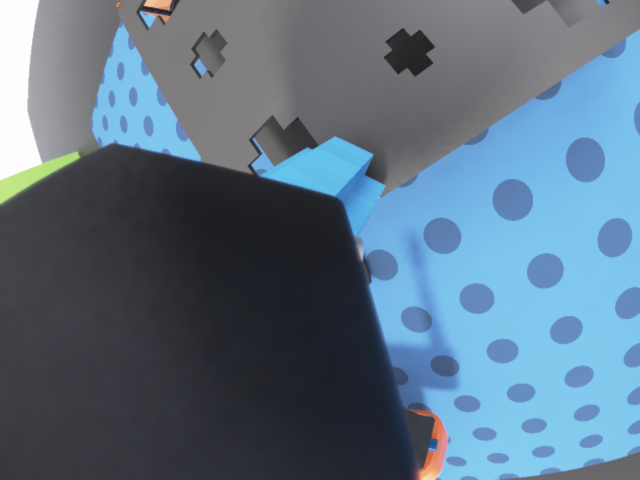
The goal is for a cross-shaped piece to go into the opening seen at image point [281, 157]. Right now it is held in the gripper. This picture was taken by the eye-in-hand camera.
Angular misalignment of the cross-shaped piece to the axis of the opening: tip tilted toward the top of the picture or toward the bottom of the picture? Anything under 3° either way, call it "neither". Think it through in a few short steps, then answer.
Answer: Tip at [339, 182]
10 mm back along its center line: [330, 191]
If it were straight, that would be at [329, 187]
The difference has a component of 4.3 px toward the bottom of the picture
At about 2.63 px/mm, that's 4.3 / 2.63 = 1.6 mm
Its rear end leans asin(1.6 / 10) = 9° that way, so its tip points toward the top of the picture
Final answer: Up
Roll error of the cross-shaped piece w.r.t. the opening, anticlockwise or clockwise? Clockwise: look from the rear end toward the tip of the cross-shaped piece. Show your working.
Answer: Across its tip, its midline runs from [301, 164] to [377, 202]
Matched to the opening, that would run from [311, 149] to [365, 216]
So it's rolled about 28° anticlockwise
Final answer: Anticlockwise
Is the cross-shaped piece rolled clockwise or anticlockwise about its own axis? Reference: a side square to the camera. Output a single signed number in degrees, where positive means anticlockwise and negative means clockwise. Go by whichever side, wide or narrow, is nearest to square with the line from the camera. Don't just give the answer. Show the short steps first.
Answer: Across its tip, its midline runs from [301, 164] to [377, 202]
Square to the camera, that would run from [308, 153] to [369, 213]
So it's rolled about 20° anticlockwise
Final answer: 20
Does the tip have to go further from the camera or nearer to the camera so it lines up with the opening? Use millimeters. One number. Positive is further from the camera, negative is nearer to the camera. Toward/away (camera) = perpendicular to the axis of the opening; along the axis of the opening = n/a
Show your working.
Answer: Tip at [339, 182], opening at [281, 157]
Gap along the axis ≈ 5.2 mm
Pushed straight in, it lands at [343, 180]
Its miss has a component of 52.5 px nearer to the camera
Scale that way ≈ 2.02 px/mm
Offset = 52.5 / 2.02 = 26.0 mm
Final answer: 26.0
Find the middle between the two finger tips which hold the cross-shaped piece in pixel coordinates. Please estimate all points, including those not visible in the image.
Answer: [226, 285]
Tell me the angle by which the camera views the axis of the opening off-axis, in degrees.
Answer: 33°
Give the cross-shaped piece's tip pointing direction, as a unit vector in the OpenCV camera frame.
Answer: [0.38, -0.49, 0.79]
